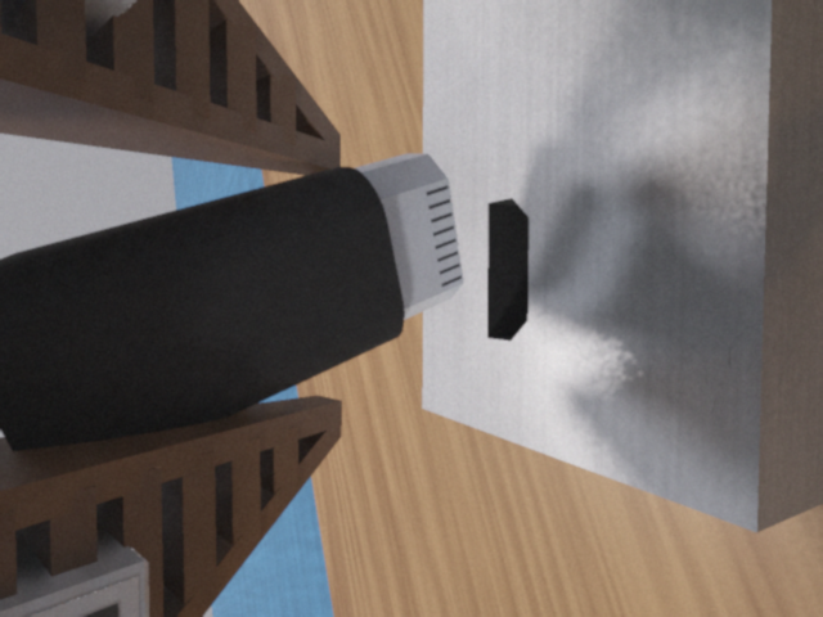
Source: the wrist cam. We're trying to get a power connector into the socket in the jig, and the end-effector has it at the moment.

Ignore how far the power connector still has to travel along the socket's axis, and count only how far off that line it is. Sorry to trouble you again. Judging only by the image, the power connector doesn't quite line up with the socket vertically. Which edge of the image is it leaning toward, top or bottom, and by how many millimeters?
Top, 5.5 mm

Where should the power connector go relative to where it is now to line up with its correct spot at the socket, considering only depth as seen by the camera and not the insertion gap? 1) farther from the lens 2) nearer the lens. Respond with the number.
2

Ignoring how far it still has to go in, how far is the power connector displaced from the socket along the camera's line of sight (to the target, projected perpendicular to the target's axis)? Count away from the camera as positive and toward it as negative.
+0.7 mm

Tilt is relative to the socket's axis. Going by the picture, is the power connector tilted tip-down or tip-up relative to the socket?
tip-up

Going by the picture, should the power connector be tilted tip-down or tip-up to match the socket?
tip-down

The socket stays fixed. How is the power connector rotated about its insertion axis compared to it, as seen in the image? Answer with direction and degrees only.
clockwise 12 degrees
